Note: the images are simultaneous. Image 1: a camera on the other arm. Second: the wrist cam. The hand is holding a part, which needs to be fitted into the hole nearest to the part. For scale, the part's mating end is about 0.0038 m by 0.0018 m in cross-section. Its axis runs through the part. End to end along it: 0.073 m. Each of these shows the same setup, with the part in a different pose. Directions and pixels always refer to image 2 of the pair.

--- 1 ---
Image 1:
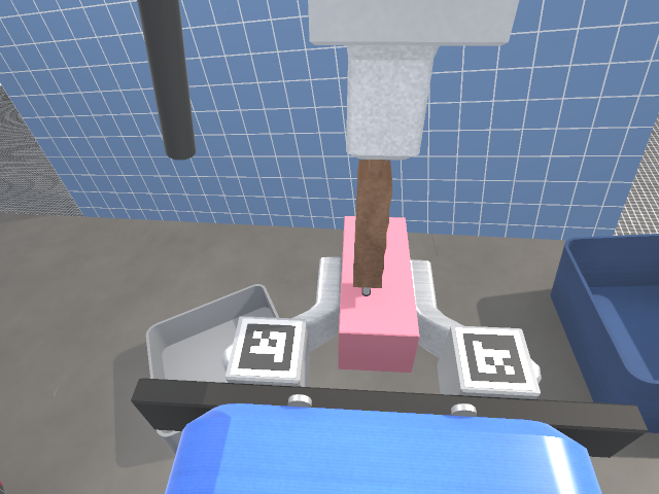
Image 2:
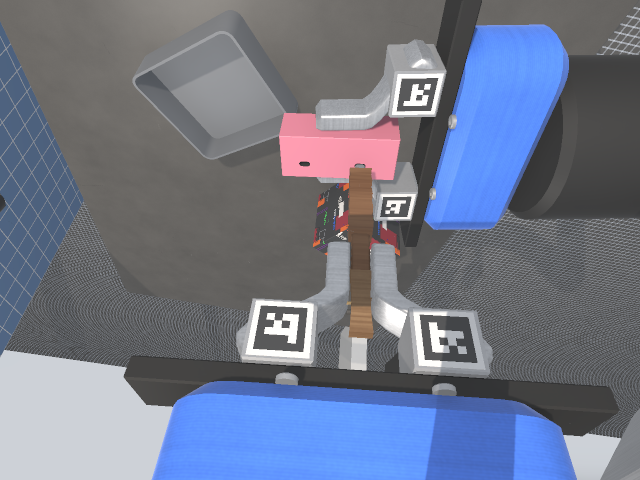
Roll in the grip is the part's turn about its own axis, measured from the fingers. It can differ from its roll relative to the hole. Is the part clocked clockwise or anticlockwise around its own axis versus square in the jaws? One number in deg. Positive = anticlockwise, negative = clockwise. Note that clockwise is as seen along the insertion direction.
0.0

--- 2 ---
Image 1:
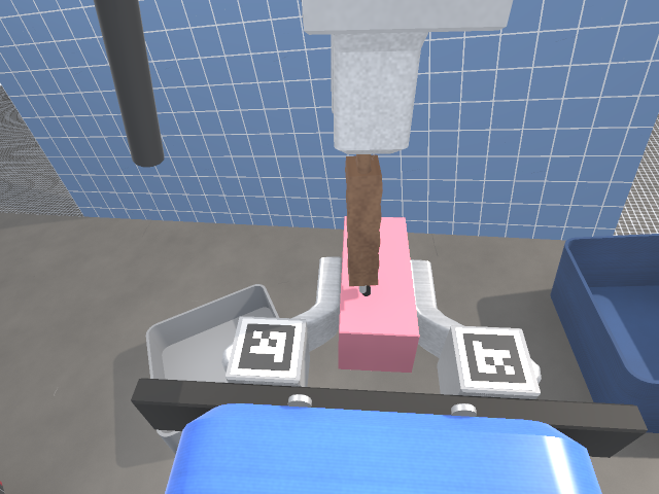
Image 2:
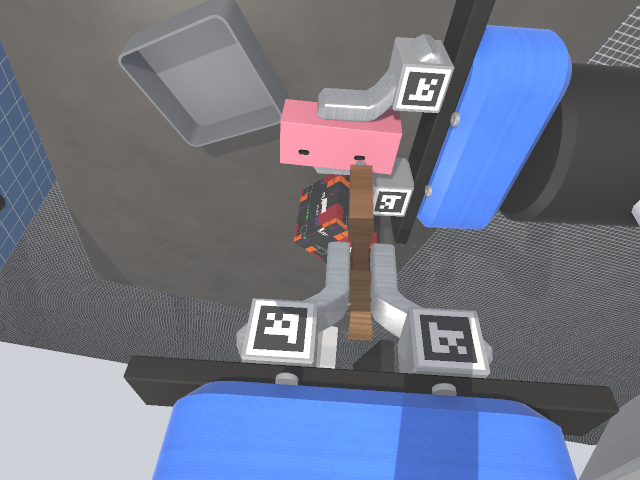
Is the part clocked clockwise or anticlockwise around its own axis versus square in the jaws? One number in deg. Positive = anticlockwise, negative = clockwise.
0.0

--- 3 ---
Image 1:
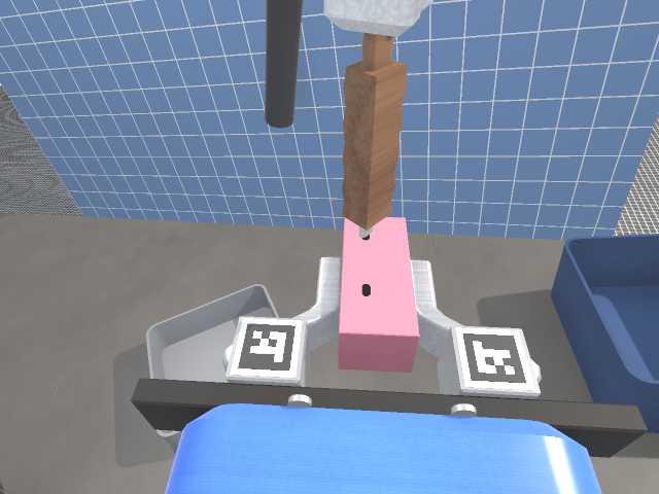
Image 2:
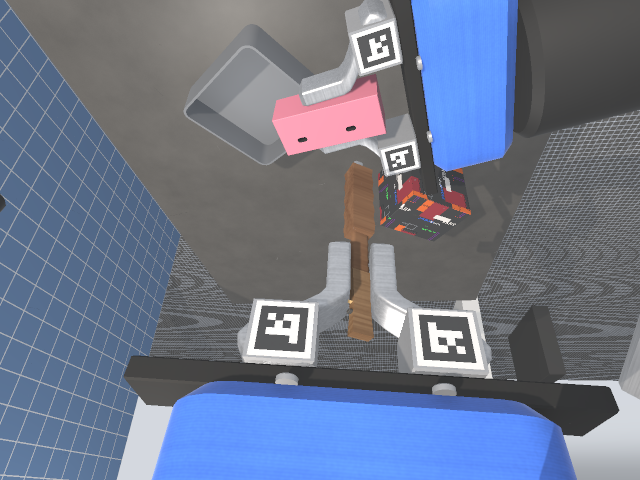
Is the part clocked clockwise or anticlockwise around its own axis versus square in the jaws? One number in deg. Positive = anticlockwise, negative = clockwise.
-24.3
